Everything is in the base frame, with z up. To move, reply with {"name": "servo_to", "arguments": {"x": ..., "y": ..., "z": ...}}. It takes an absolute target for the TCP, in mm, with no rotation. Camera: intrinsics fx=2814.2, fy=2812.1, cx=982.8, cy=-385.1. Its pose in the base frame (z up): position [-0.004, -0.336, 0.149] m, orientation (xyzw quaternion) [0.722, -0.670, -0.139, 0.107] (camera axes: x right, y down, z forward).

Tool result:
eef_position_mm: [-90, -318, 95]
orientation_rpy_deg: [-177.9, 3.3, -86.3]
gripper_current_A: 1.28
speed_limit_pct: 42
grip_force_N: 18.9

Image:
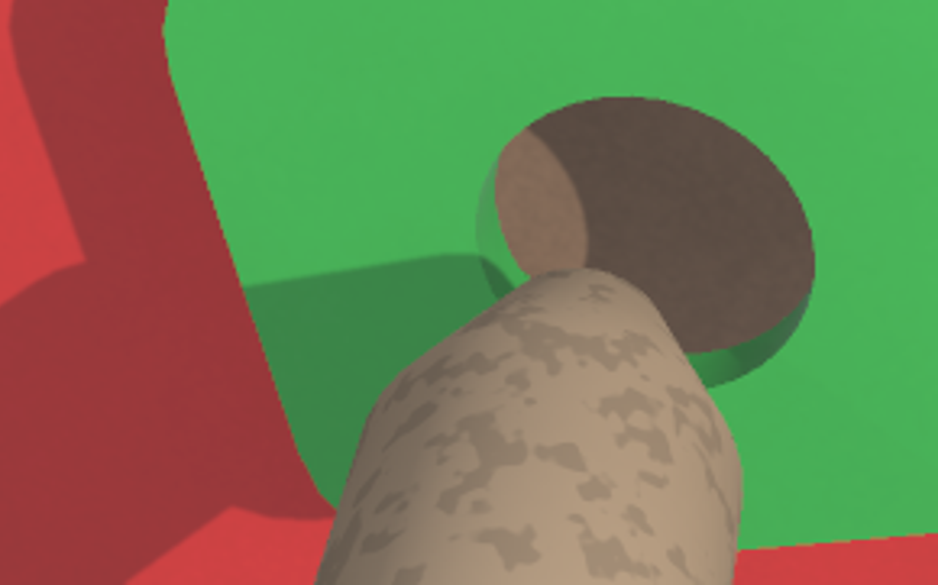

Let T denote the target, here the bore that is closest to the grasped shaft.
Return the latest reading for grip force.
18.9 N

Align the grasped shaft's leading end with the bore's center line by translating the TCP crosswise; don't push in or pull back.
{"name": "servo_to", "arguments": {"x": -91, "y": -319, "z": 95}}

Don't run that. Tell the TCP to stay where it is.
{"name": "servo_to", "arguments": {"x": -90, "y": -318, "z": 95}}
